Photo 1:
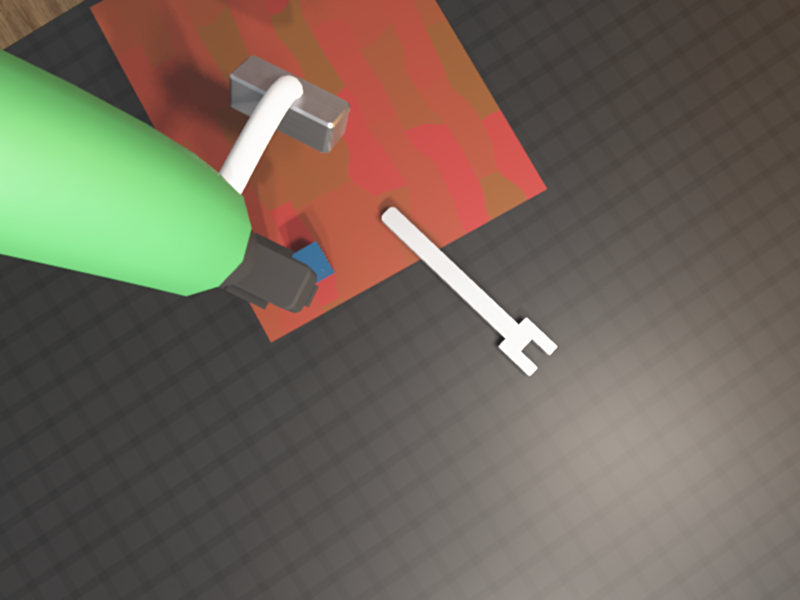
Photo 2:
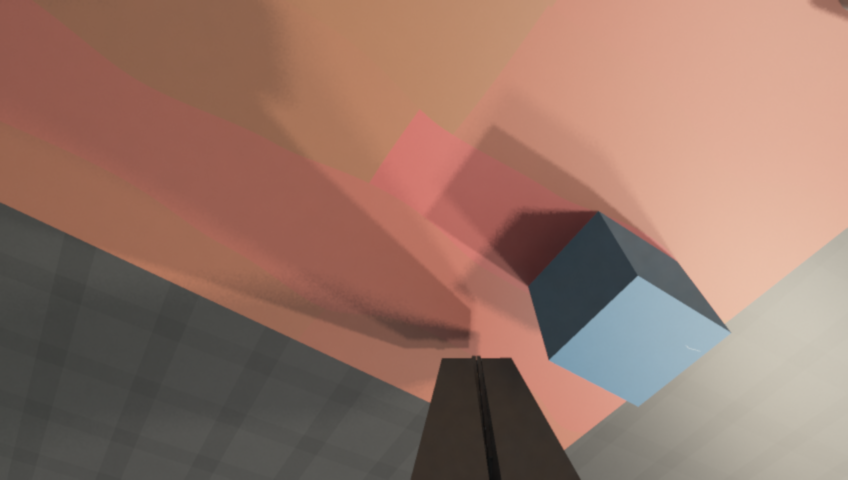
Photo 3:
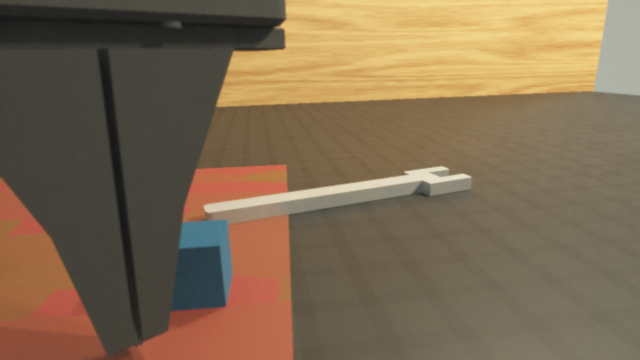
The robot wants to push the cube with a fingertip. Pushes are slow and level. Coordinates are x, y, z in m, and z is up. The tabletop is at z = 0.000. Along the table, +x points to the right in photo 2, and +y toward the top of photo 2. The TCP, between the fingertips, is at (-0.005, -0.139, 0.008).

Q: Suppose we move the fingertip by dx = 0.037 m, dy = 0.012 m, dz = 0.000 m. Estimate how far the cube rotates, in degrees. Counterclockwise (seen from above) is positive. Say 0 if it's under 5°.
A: 34

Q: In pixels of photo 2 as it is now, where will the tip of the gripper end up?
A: (648, 332)

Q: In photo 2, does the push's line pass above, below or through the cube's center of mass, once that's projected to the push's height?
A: Below it
